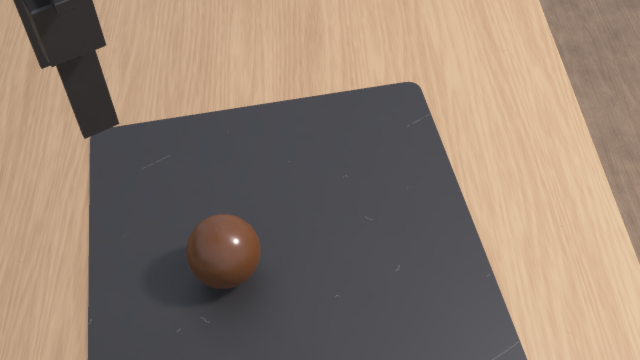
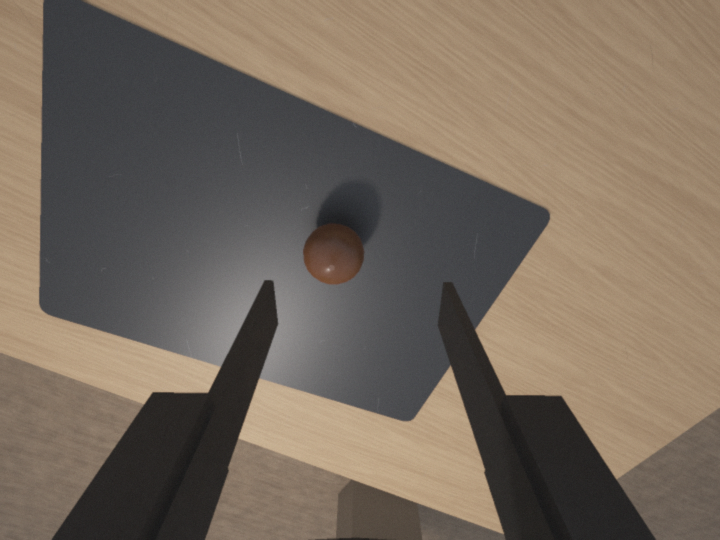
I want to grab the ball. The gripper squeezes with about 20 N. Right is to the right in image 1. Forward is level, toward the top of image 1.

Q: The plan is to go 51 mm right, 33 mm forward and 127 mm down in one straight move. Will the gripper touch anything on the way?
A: No
